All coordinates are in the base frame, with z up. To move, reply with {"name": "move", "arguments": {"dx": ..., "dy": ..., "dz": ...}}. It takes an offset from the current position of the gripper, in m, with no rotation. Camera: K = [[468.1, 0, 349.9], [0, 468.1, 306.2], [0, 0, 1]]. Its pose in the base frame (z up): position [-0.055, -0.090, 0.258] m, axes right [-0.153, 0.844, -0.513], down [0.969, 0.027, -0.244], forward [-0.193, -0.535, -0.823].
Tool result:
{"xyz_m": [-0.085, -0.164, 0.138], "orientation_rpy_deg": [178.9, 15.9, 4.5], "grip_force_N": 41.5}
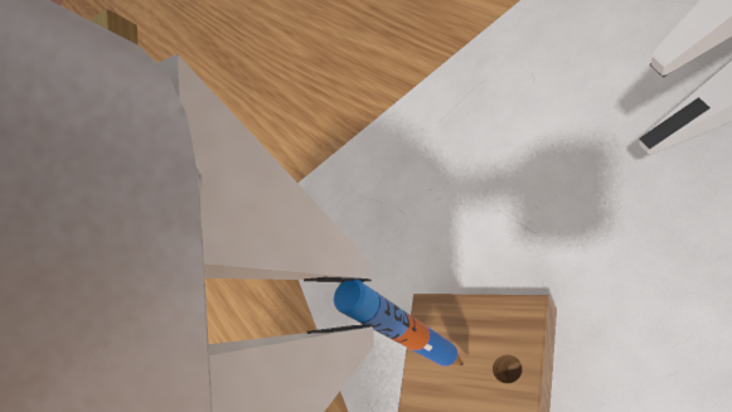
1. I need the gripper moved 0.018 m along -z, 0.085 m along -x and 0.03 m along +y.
{"name": "move", "arguments": {"dx": -0.085, "dy": 0.030, "dz": -0.018}}
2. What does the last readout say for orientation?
[178.9, 15.9, 4.5]
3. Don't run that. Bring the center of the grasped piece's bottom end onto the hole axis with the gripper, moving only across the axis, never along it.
{"name": "move", "arguments": {"dx": -0.002, "dy": 0.016, "dz": 0.000}}
